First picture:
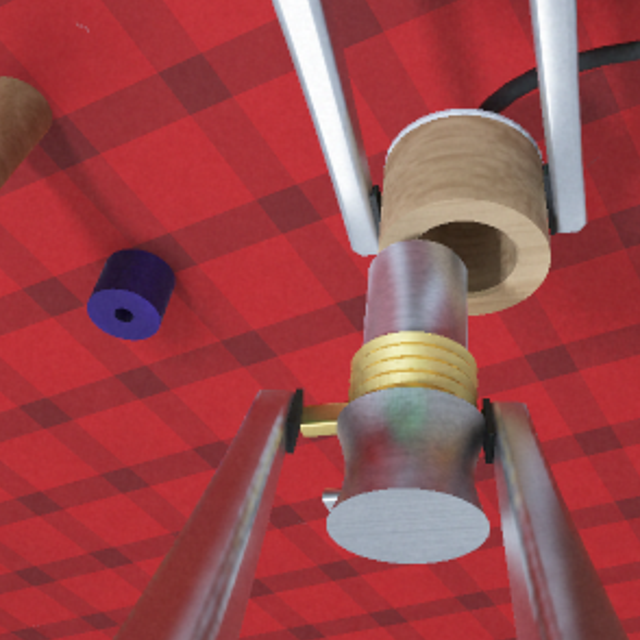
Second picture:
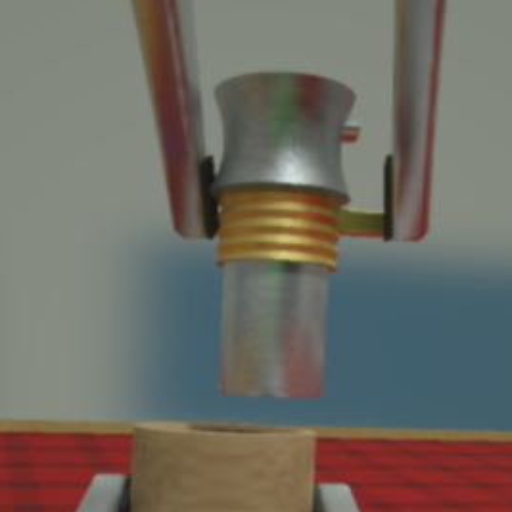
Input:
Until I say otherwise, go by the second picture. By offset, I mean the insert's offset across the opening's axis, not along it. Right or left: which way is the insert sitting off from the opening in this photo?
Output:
right

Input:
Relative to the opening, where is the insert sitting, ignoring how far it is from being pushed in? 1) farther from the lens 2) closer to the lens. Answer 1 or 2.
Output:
2

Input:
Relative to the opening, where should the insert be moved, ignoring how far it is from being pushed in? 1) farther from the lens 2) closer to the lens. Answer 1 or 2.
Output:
1
